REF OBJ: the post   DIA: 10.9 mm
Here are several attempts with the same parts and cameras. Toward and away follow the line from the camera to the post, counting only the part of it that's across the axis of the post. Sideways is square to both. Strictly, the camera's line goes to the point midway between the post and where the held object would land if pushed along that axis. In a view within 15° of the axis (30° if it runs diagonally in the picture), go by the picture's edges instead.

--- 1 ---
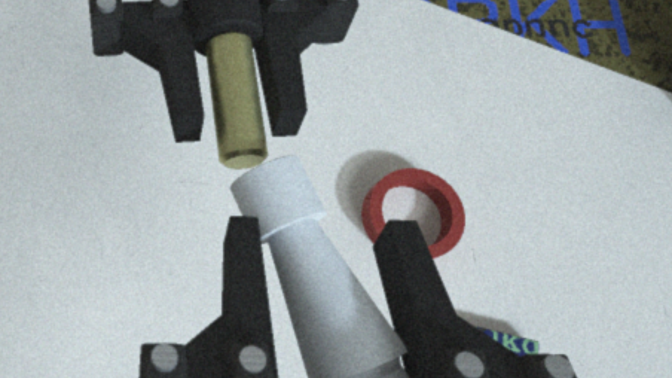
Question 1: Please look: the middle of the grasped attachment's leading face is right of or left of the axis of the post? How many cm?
Right, 0.38 cm

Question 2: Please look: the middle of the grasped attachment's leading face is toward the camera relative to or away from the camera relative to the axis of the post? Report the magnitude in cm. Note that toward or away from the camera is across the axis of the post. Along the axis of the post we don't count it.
Toward, 0.09 cm
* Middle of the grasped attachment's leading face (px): (263, 172)
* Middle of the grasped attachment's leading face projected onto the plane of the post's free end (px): (261, 158)

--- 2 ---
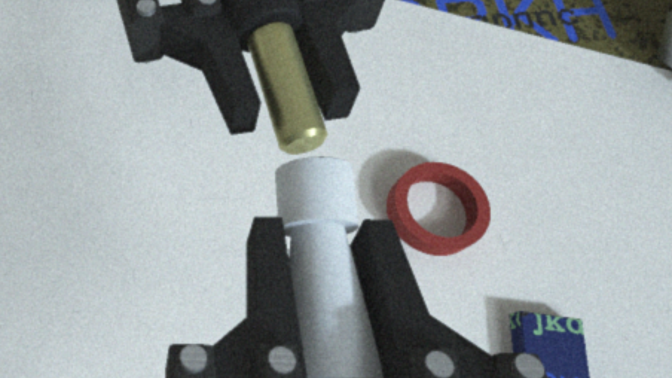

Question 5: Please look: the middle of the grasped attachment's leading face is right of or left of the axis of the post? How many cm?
0.00 cm

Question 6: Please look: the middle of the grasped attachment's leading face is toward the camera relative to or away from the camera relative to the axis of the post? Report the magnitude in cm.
Toward, 0.04 cm
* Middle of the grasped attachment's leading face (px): (312, 169)
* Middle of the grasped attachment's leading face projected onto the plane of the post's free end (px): (304, 144)

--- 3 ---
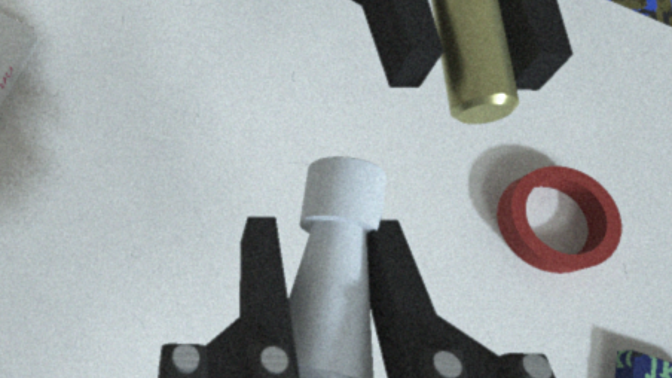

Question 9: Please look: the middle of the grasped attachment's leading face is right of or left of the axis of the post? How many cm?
Left, 2.60 cm

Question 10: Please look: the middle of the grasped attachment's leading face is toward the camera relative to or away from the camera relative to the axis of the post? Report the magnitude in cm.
Away, 1.66 cm
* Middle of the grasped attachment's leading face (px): (346, 172)
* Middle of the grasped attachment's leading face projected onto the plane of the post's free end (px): (345, 164)

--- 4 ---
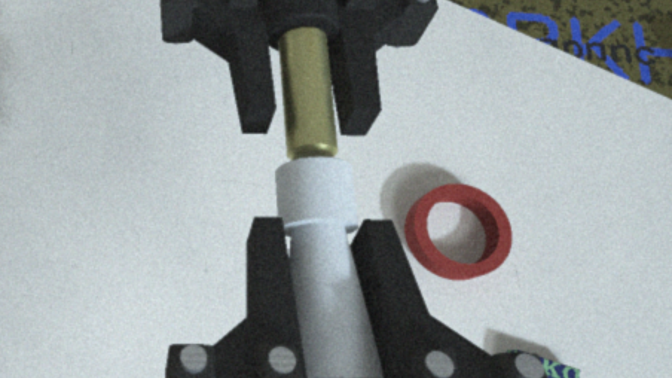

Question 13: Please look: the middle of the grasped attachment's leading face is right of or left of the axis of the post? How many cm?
Left, 0.02 cm
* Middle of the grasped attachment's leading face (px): (312, 169)
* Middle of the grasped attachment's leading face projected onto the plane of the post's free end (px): (311, 158)

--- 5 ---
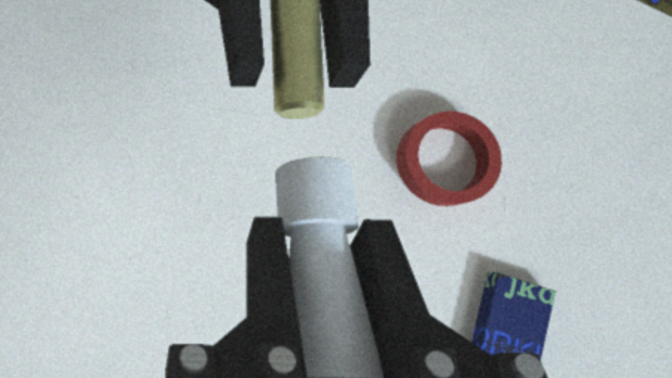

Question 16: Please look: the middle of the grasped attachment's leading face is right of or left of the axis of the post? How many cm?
Right, 0.22 cm

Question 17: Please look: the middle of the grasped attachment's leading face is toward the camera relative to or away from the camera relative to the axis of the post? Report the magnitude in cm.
Away, 0.14 cm
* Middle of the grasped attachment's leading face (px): (312, 169)
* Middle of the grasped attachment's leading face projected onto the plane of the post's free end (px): (310, 114)

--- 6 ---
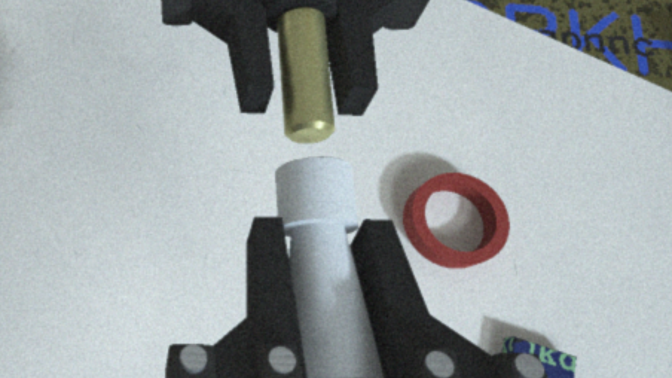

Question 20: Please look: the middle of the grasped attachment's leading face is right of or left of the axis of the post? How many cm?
0.00 cm

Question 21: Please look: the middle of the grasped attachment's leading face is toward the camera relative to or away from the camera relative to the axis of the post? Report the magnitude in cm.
0.00 cm
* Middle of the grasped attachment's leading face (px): (312, 169)
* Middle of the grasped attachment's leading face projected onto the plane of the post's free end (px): (309, 136)

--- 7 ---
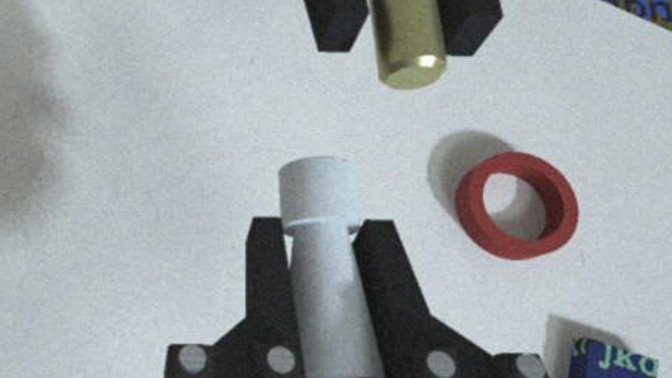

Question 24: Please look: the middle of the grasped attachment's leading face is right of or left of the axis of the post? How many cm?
Left, 1.92 cm

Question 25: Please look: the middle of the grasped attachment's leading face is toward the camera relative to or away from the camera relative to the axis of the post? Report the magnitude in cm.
Away, 2.78 cm
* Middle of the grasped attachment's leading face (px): (316, 170)
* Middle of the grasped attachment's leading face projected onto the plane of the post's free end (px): (314, 150)

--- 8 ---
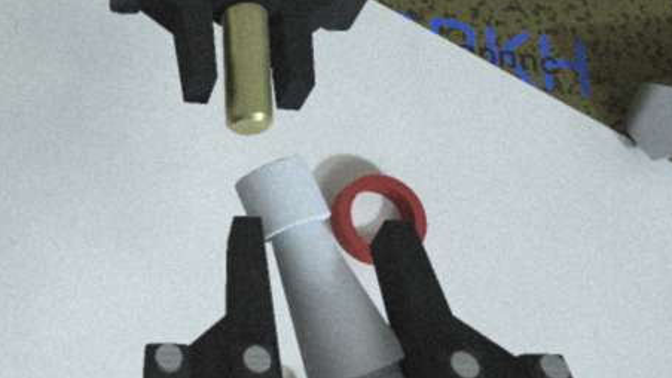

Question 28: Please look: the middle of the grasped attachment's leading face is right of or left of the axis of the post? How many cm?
Right, 0.36 cm

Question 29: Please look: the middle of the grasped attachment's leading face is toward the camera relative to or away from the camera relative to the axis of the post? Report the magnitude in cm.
Toward, 0.25 cm
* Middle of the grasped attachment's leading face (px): (268, 172)
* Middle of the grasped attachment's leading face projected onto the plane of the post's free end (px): (265, 121)
